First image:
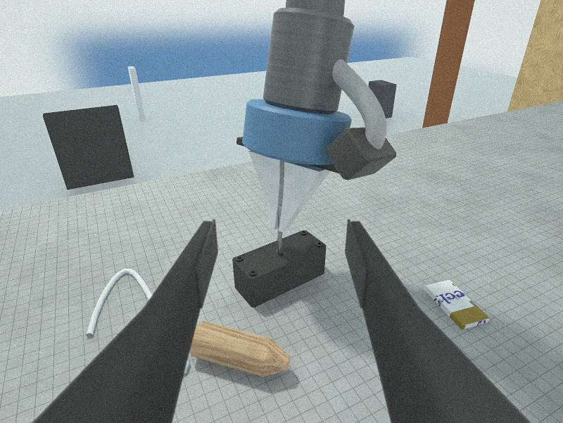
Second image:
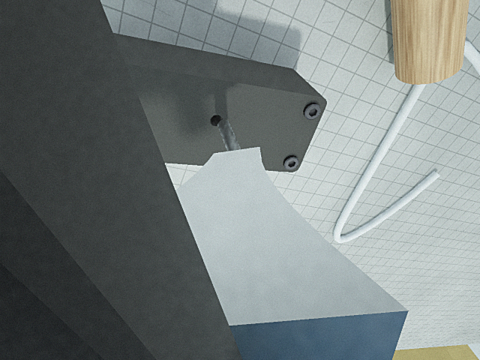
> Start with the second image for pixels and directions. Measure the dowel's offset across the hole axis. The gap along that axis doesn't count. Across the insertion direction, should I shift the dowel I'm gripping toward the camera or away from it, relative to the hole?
I should shift it toward the camera.
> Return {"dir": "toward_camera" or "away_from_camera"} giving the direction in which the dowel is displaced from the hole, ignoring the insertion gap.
{"dir": "away_from_camera"}
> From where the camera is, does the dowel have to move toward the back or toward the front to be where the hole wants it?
front
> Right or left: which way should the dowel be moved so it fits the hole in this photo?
left
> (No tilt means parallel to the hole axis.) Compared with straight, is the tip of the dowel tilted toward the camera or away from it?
The tip is tilted 2.6° away from the camera.
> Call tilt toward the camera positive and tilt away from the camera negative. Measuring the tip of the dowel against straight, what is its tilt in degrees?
-2.6°
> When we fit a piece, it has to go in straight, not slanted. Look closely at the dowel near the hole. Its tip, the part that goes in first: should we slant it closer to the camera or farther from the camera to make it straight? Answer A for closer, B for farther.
A
